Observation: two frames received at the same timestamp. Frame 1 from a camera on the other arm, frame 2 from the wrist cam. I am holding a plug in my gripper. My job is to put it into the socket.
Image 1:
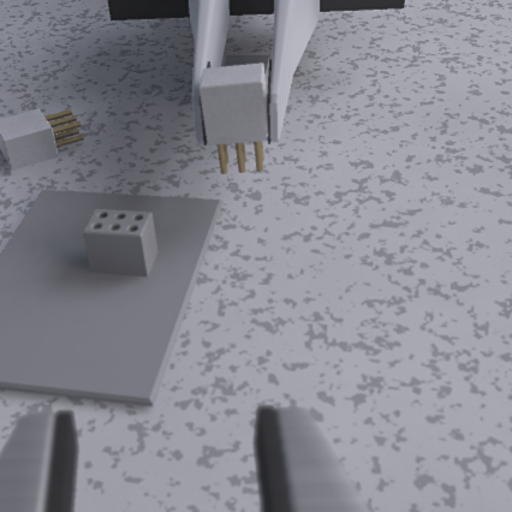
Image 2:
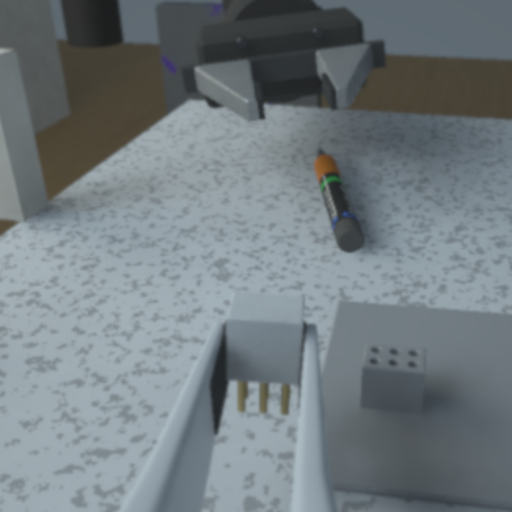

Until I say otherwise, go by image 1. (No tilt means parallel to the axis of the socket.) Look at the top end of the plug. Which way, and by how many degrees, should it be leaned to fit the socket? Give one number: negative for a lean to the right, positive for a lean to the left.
-3.5°
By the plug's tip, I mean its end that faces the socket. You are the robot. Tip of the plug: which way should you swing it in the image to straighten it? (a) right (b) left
b
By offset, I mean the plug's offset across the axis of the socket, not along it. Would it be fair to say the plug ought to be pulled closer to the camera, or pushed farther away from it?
pulled
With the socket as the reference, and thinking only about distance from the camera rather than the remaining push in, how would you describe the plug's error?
Further from the camera than the target
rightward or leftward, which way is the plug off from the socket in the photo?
rightward
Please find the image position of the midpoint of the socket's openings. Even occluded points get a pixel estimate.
(117, 221)
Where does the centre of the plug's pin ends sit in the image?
(242, 166)
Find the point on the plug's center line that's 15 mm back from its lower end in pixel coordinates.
(236, 118)
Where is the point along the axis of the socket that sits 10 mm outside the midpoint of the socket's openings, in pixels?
(111, 189)
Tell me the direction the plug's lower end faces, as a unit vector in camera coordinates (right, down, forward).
[0.14, 0.71, 0.69]
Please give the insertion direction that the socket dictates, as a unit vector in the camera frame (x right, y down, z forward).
[0.08, 0.72, 0.69]
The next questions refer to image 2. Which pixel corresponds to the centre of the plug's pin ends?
(264, 404)
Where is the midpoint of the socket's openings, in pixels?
(394, 356)
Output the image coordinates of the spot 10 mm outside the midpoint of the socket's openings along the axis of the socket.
(396, 325)
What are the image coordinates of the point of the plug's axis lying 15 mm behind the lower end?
(265, 352)
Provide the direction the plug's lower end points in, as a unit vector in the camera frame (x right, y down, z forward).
[-0.05, 0.86, 0.51]
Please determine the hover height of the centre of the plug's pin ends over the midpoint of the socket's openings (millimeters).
2.2
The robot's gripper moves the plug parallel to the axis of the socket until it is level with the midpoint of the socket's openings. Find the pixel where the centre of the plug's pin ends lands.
(264, 411)
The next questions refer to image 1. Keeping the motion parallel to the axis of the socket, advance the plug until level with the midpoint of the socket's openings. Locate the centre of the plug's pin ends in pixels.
(243, 173)
